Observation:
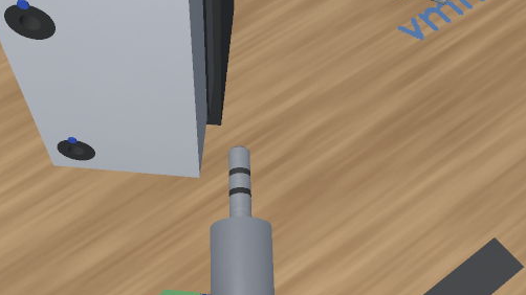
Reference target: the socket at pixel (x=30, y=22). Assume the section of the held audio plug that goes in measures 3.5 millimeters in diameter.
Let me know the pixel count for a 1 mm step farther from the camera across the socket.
3.7

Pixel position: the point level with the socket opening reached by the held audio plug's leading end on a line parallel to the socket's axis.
[250, 34]

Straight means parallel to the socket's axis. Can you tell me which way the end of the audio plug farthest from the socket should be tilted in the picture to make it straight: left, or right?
Left

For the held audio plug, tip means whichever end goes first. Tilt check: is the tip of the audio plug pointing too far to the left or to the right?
left

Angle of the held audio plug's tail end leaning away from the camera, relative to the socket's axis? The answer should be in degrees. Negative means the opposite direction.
3

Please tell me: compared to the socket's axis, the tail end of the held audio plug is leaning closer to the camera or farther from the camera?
Farther

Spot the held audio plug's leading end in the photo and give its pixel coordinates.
[239, 149]

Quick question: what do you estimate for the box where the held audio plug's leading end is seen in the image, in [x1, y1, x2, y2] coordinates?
[231, 145, 246, 152]

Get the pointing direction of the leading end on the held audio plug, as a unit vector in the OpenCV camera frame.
[-0.04, -0.94, 0.35]

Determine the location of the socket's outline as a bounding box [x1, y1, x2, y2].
[19, 14, 40, 29]

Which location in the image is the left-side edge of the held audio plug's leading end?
[231, 148]

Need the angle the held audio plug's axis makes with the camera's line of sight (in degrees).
62°
